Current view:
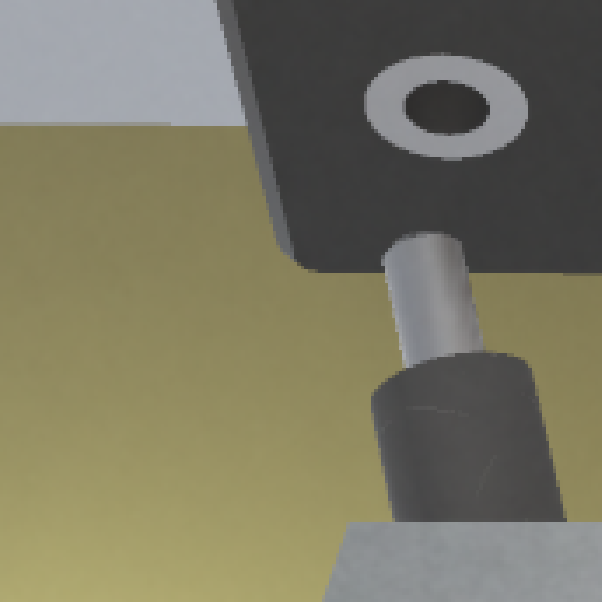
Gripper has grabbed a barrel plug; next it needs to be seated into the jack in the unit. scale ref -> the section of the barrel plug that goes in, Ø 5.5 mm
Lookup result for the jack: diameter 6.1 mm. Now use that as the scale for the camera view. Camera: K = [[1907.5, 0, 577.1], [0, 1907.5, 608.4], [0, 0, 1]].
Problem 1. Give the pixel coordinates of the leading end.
(420, 244)
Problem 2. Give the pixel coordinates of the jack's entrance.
(446, 108)
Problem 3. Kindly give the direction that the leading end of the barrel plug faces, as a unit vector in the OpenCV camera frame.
[-0.21, -0.94, 0.28]
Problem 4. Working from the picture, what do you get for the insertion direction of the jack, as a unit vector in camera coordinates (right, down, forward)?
[0.01, -0.92, 0.39]
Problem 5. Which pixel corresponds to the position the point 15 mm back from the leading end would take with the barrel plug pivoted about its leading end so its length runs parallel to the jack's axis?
(412, 437)
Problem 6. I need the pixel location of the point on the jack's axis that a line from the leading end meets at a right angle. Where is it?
(441, 244)
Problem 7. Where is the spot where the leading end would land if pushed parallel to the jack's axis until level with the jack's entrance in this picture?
(426, 108)
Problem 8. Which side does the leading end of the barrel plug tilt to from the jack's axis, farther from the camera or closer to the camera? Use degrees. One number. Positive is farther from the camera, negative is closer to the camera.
-5
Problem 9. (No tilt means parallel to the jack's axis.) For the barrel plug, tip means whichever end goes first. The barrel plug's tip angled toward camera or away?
toward
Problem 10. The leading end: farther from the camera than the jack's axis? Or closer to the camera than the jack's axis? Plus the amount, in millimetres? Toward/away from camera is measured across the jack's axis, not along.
Farther, 0.2 mm
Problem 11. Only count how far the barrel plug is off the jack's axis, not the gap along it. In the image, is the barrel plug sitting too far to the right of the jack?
No
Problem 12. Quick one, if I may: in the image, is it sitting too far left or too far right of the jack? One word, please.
left
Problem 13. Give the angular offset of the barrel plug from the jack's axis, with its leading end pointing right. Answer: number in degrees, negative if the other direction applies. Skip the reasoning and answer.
-13
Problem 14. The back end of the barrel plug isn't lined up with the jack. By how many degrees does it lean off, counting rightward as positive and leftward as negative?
+13°
